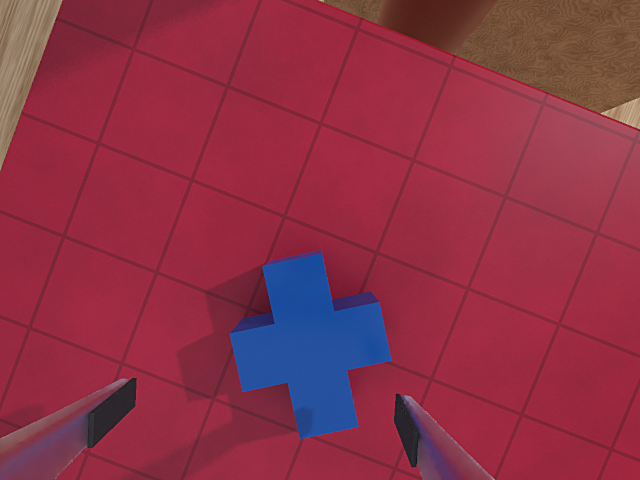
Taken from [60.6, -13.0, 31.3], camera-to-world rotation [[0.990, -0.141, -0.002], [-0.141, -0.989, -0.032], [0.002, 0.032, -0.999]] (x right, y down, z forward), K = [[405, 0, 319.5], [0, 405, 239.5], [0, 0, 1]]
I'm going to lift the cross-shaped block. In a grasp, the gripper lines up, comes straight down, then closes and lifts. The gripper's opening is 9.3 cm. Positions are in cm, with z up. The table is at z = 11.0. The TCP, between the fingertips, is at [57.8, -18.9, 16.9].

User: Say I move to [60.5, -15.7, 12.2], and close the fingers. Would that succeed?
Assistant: Yes
